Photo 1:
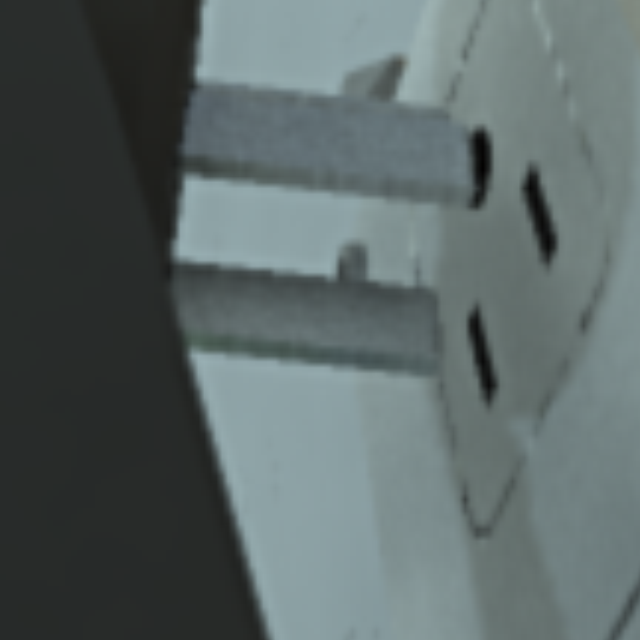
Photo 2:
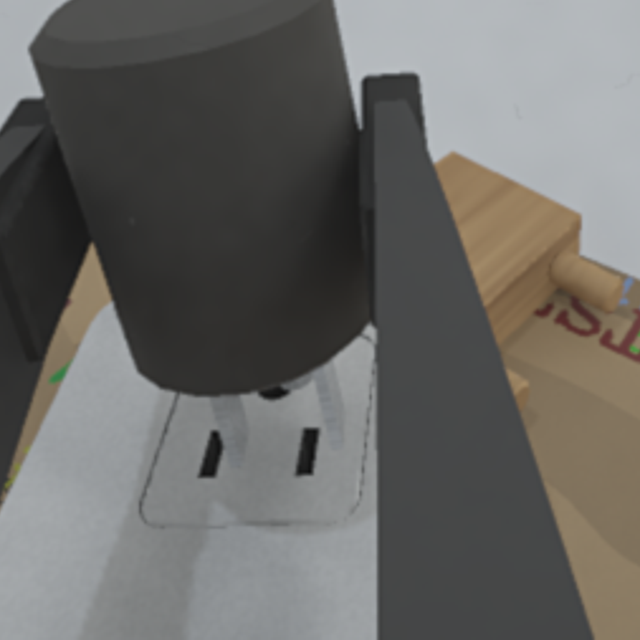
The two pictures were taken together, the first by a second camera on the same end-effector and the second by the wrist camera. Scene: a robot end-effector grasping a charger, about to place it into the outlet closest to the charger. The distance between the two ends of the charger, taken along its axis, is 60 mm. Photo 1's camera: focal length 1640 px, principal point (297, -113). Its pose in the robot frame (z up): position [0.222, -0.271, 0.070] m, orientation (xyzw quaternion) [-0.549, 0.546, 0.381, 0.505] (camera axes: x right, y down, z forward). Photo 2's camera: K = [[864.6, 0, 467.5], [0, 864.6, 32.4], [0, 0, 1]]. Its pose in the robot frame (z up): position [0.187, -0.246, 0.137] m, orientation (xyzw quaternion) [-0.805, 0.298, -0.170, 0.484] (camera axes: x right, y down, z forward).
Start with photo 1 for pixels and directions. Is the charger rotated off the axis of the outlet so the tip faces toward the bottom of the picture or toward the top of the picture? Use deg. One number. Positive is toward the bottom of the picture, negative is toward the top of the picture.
0

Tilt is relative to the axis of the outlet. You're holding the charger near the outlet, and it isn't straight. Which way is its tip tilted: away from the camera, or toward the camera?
toward

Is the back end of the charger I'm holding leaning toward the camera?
No.

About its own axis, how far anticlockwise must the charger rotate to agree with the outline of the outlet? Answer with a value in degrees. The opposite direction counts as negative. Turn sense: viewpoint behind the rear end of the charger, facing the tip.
-5

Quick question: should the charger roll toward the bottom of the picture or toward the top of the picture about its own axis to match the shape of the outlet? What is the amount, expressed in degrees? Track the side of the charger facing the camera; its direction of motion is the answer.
down, 5°

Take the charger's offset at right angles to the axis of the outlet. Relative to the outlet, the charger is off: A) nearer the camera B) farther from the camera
A

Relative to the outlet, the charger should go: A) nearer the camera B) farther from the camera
B
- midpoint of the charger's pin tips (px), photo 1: (451, 198)
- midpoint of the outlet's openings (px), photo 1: (494, 228)
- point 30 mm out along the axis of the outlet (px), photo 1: (43, 181)
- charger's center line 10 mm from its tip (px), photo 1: (294, 181)
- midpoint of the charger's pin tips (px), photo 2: (293, 411)
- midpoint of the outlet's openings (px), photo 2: (268, 419)
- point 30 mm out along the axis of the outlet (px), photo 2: (237, 256)
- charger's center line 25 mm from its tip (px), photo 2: (253, 255)
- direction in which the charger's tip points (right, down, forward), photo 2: [0.13, 0.93, 0.34]
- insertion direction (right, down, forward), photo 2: [0.02, 0.88, 0.47]
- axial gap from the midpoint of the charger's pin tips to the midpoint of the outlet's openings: 4.8 mm
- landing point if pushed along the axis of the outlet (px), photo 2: (297, 435)
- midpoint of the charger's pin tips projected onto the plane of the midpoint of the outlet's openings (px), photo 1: (522, 206)

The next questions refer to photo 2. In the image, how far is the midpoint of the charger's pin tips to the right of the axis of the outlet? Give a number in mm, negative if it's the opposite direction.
3.5

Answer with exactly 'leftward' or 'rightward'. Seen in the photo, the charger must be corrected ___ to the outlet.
leftward

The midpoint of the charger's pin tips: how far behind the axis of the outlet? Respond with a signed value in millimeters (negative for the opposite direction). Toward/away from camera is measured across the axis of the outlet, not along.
-4.0

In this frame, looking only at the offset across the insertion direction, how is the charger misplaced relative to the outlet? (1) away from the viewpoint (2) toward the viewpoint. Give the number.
2

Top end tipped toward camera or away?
away
